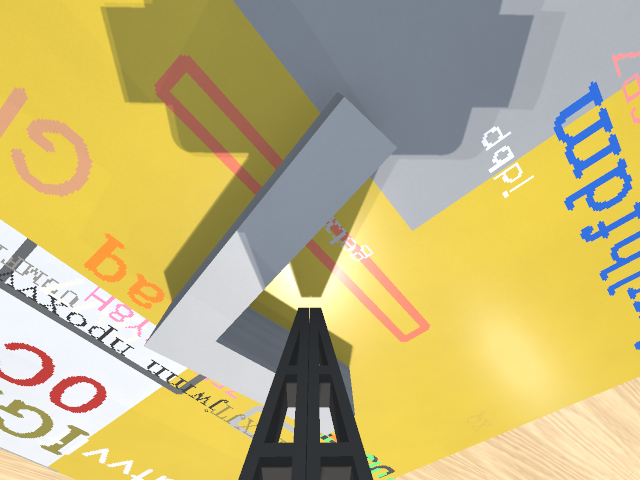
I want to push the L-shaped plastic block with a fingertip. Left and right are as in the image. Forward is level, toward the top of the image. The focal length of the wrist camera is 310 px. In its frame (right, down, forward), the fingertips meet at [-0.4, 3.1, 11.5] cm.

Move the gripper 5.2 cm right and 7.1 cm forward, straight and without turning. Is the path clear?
Yes

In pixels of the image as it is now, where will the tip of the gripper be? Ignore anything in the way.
[502, 118]
